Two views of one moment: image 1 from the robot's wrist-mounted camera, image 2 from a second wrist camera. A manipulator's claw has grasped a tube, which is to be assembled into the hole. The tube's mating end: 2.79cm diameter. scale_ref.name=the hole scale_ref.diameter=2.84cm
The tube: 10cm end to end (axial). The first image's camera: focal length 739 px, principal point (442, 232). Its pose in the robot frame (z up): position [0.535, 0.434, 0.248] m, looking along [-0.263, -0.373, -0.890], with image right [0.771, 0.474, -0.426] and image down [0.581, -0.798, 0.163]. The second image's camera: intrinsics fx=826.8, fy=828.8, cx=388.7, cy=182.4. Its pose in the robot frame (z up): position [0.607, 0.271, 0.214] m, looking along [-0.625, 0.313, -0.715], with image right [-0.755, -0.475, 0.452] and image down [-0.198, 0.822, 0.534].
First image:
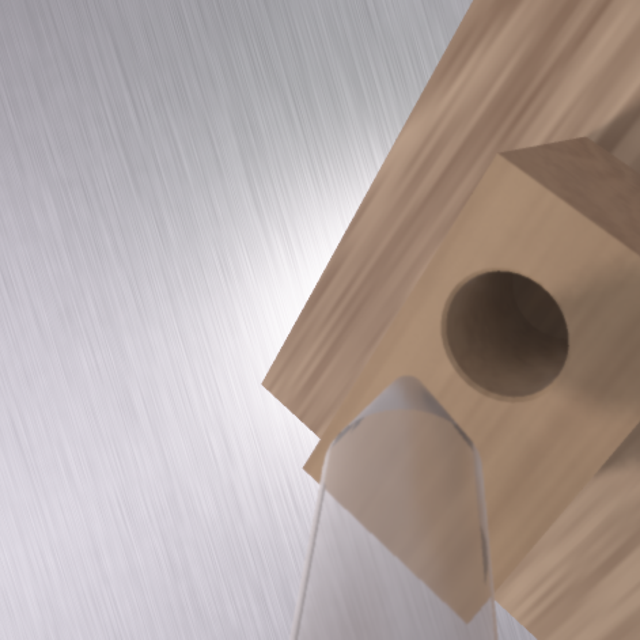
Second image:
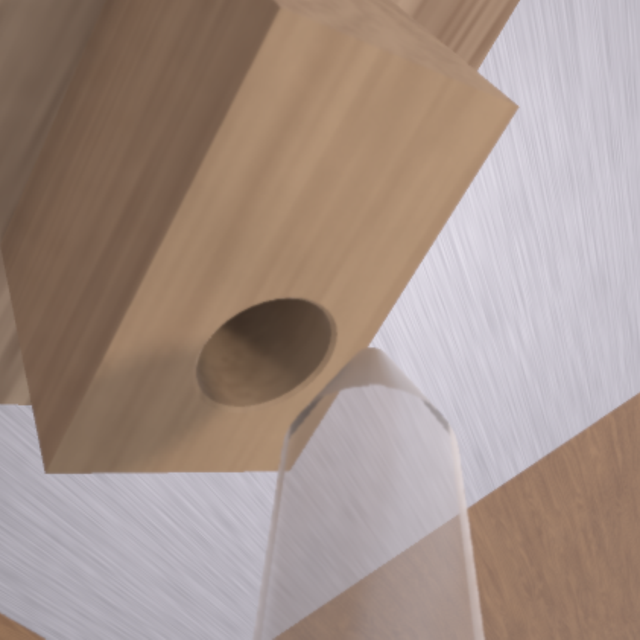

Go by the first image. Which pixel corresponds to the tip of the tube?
(407, 389)
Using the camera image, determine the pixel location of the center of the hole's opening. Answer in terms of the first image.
(503, 335)
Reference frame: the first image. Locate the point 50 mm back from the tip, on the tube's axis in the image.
(397, 595)
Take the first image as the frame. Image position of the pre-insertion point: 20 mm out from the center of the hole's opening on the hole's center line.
(467, 365)
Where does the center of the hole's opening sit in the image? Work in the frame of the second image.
(267, 357)
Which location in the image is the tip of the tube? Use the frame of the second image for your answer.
(371, 363)
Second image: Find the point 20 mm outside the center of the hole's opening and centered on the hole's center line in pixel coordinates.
(305, 432)
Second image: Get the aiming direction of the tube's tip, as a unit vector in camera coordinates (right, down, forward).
[-0.01, -0.40, 0.92]
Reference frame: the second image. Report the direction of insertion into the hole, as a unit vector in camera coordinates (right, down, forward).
[-0.45, -0.53, 0.71]
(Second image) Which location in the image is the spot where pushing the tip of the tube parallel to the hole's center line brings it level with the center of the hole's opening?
(333, 303)
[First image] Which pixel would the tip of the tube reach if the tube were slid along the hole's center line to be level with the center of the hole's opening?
(442, 362)
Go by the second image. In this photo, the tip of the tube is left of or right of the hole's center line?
right
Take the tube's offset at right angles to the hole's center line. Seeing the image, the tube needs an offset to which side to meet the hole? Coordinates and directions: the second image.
The left
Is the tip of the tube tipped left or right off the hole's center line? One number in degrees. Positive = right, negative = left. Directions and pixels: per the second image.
20
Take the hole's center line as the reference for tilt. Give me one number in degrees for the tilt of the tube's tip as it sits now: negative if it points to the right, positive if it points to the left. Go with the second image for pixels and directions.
-20°
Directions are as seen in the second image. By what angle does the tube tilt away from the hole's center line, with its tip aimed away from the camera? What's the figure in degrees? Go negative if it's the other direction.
21
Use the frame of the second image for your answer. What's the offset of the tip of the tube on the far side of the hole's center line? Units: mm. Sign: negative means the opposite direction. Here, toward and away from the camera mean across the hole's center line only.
-3.8
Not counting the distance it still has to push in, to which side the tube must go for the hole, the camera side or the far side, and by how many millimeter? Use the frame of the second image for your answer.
To the far side, 3.8 mm.
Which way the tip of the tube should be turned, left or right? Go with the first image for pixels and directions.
It should be turned to the right.
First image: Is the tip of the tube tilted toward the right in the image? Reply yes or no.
no
